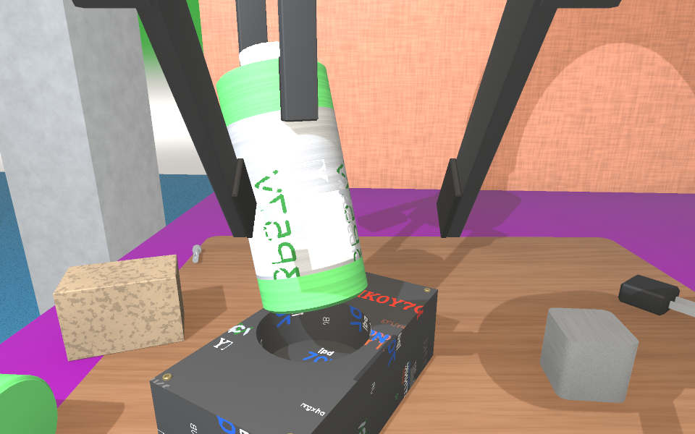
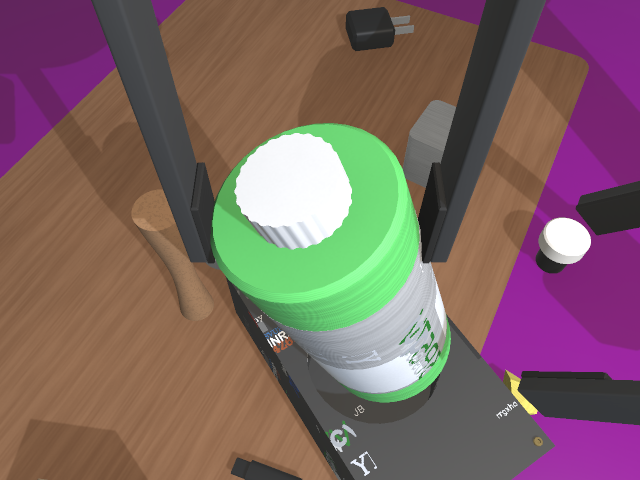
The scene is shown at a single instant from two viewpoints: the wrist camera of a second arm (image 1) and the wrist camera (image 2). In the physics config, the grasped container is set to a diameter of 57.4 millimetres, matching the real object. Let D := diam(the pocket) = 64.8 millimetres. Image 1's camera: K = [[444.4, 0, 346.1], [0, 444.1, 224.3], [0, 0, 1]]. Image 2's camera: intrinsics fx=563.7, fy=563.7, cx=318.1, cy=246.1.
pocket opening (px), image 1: (314, 327)
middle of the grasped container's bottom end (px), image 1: (316, 297)
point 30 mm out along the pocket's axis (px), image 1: (313, 279)
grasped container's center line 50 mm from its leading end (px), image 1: (298, 206)
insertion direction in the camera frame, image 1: [0.00, 0.95, 0.32]
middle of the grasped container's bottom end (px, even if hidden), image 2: (386, 339)
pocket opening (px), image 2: (373, 355)
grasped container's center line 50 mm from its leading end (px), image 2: (360, 297)
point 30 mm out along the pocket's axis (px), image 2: (379, 330)
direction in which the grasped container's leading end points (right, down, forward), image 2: [0.30, 0.45, 0.84]
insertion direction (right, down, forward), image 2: [0.00, 0.53, 0.85]
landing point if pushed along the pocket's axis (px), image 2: (382, 355)
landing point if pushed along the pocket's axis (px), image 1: (317, 330)
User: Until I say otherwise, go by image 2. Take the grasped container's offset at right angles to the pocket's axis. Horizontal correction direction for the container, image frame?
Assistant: left
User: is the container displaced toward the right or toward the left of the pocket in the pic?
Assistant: toward the right
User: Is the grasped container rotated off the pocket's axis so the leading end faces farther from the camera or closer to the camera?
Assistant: farther
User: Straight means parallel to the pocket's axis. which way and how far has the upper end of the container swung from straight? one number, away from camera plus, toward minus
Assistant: -9°
